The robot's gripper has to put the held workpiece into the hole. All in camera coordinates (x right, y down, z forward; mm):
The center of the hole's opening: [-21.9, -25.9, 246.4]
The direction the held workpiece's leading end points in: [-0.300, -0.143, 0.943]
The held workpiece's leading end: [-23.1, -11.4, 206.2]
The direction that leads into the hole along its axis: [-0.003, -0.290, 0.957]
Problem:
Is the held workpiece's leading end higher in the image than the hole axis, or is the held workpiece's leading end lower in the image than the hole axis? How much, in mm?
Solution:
2.1 mm lower
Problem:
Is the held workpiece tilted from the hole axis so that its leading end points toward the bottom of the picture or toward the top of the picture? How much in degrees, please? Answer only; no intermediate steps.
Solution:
8 degrees down
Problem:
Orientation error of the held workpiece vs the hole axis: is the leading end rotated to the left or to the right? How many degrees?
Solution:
17 degrees left
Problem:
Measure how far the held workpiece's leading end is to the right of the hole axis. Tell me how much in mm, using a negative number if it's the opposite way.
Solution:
-1.3
